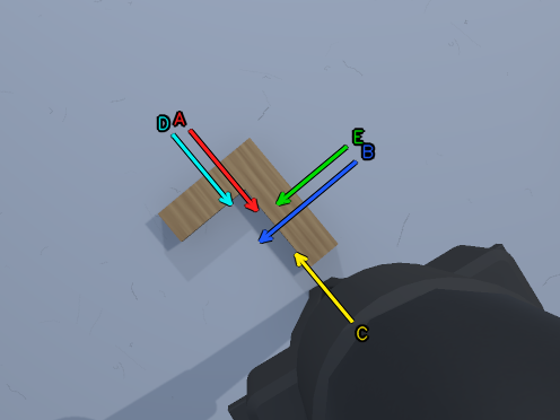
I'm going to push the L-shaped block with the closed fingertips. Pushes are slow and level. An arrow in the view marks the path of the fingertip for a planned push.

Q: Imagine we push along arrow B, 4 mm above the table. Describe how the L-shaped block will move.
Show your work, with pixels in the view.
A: The push goes from (355, 162) to (261, 240).
In the view, it goes mostly left.
The center of mass is at (250, 202).
The push's line passes below the center of mass.
Pushing left, below the center of mass, turns it clockwise.
Answer: It slides, and turns clockwise by about 35° (seen from above).
